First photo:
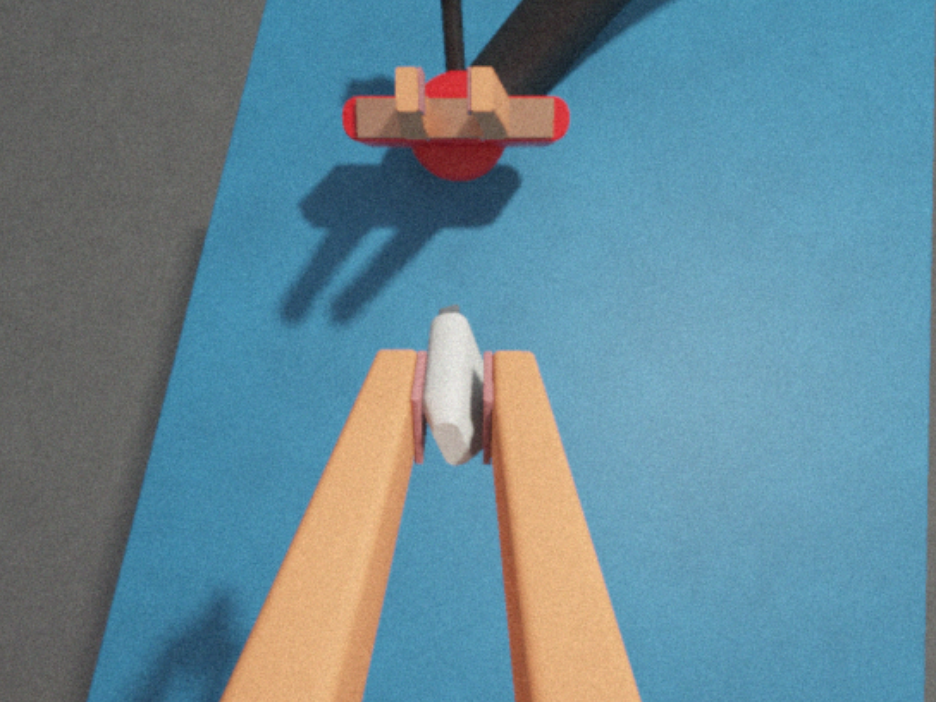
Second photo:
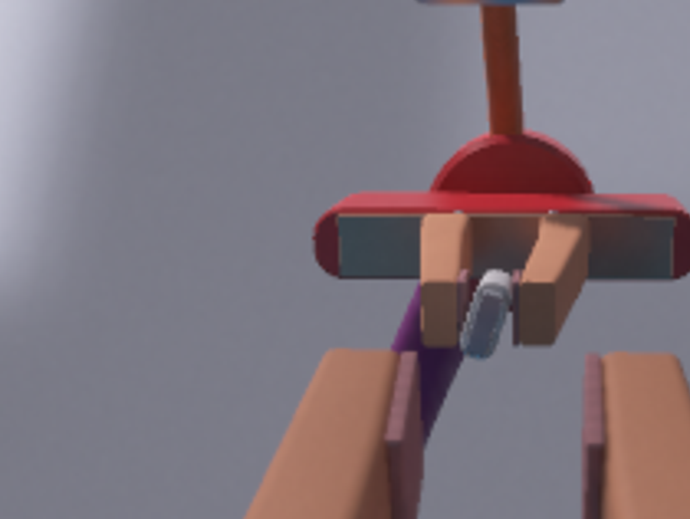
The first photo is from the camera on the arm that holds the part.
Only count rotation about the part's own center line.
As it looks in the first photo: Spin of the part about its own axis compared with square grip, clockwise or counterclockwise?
Counterclockwise
